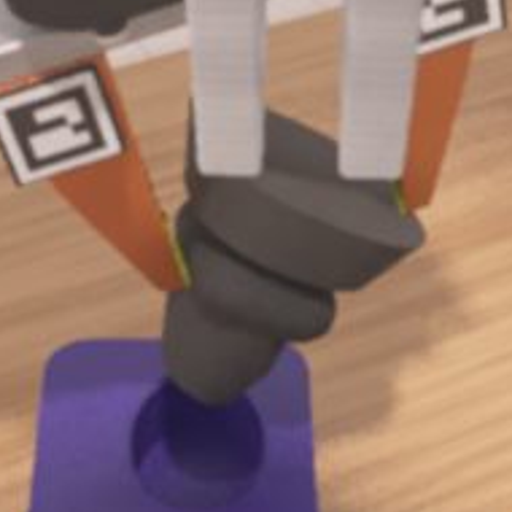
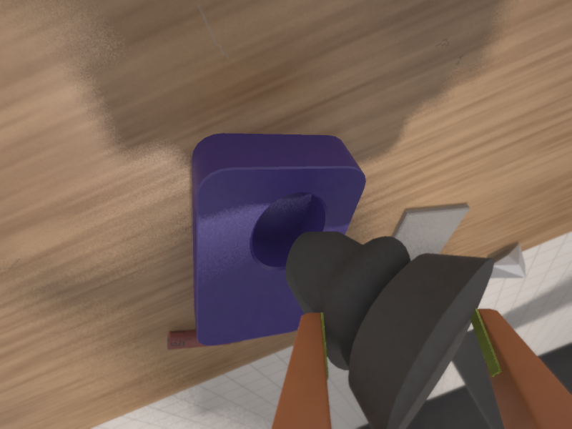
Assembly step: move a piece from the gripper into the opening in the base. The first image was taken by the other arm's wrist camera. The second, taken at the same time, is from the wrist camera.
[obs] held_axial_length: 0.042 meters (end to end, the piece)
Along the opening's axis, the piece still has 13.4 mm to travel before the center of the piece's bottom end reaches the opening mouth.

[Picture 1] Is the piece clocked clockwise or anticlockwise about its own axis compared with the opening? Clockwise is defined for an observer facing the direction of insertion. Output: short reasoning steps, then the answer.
Across its leading end, its midline runs from (161, 359) to (230, 382)
Matched to the opening, that would run from (160, 356) to (231, 385)
So it's rolled about 8° anticlockwise
Final answer: anticlockwise
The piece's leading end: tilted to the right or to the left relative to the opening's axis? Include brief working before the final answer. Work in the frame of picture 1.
Leading end at (196, 370)
30 mm back along its center line: (274, 228)
If it were straight, that would be at (195, 235)
The difference has a component of 80.4 px to the right
At about 6.03 px/mm, that's 80.4 / 6.03 = 13.3 mm
Its back end leans asin(13.3 / 30) = 26° that way, so its leading end points to the left
Final answer: left
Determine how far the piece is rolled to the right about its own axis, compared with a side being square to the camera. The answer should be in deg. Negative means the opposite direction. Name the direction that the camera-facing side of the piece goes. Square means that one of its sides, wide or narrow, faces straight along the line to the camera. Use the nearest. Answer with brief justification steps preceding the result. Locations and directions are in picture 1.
Across its leading end, its midline runs from (161, 359) to (230, 382)
Square to the camera, that would run from (161, 351) to (231, 389)
So it's rolled about 24° to the right
Final answer: 24
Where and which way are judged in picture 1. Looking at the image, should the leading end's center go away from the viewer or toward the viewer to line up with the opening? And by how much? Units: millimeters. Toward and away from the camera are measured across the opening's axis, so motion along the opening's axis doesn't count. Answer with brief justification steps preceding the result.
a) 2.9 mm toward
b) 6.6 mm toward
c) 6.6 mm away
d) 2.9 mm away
Picture 1: leading end at (196, 370), opening at (197, 436)
Picture 2: leading end at (303, 262), opening at (289, 235)
Let g be the gap along the axis, d the offset away from picture 1's camera, and s the offset to the right in picture 1
s ≈ -0.1 mm
In picture 1 it looks 11.5 mm out along the axis: 0.71 g + 0.7 d = 11.5
In picture 2 it looks 8.7 mm out along the axis: 0.78 g - 0.58 d + 0.24 s = 8.7
Solving: g = 13.3 mm, d = 2.9 mm
Final answer: a
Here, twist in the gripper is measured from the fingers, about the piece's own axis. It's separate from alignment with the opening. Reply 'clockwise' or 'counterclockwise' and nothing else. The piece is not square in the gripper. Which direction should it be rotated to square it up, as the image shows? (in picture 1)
clockwise
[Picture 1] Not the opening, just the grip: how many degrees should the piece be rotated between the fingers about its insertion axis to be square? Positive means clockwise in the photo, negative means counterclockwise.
3°
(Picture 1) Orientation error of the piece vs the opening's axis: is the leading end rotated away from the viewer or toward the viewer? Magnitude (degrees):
15° toward
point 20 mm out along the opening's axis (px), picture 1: (197, 353)
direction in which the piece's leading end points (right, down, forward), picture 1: [-0.45, 0.80, 0.40]
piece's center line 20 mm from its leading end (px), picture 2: (358, 299)
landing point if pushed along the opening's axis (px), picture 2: (290, 229)
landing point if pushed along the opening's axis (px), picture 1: (197, 425)
